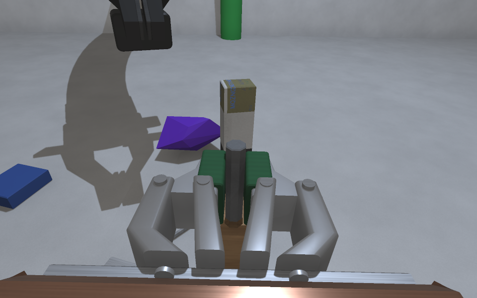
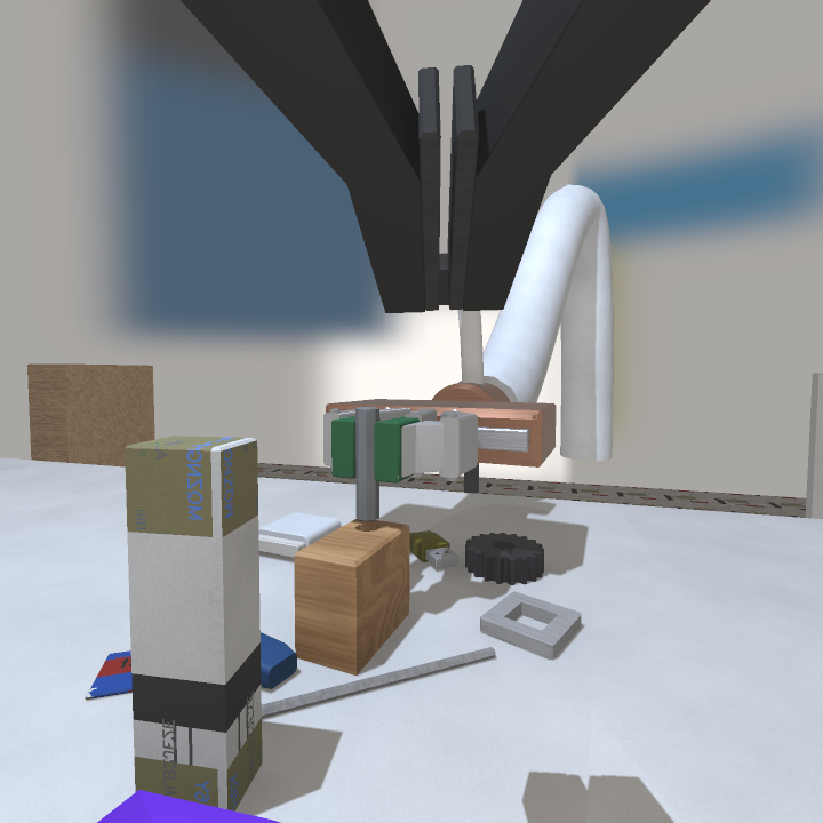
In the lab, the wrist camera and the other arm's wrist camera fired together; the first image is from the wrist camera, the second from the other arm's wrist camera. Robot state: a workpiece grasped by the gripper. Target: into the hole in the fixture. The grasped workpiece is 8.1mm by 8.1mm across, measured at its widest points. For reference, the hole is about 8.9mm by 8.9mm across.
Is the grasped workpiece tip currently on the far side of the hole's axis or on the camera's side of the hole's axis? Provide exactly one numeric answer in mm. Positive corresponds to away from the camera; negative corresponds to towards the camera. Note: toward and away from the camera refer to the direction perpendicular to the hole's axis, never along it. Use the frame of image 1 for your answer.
0.0
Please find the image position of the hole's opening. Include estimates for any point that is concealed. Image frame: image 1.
(233,220)
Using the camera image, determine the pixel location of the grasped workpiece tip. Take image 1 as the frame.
(233,215)
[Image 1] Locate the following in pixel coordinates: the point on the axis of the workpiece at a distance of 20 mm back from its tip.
(234,184)
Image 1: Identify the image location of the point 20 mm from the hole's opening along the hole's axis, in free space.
(234,190)
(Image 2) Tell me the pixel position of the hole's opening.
(367,527)
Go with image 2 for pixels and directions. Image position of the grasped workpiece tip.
(367,518)
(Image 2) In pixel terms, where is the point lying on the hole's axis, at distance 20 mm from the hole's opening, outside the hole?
(367,474)
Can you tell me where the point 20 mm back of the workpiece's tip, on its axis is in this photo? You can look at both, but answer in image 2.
(367,465)
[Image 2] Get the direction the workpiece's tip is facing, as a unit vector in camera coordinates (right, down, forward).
[0.00, 1.00, 0.05]
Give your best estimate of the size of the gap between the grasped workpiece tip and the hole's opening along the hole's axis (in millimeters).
3.3
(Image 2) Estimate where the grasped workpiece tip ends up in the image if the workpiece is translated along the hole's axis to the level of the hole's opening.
(367,527)
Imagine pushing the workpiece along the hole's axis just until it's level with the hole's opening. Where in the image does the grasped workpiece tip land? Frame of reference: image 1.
(233,220)
